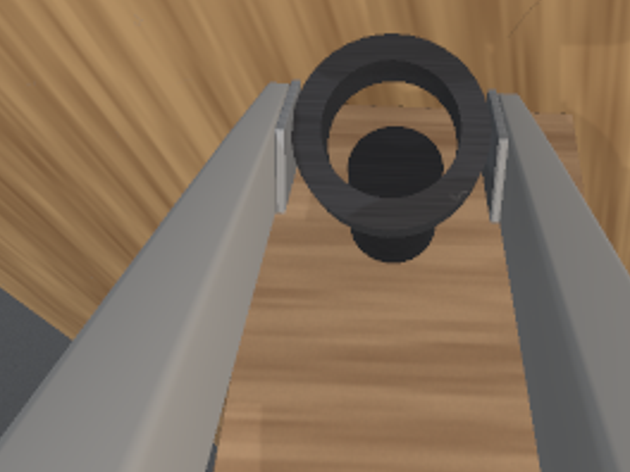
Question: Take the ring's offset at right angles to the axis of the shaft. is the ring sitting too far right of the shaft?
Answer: no
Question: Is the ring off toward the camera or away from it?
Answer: toward
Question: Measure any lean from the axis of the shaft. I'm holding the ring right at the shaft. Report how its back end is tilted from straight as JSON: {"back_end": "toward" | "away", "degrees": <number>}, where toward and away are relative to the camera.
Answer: {"back_end": "toward", "degrees": 20.4}
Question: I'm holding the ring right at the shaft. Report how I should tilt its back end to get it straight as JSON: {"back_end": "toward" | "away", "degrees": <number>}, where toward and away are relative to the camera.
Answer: {"back_end": "away", "degrees": 20.4}
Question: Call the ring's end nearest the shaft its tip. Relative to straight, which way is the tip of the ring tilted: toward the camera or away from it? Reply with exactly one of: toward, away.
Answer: away
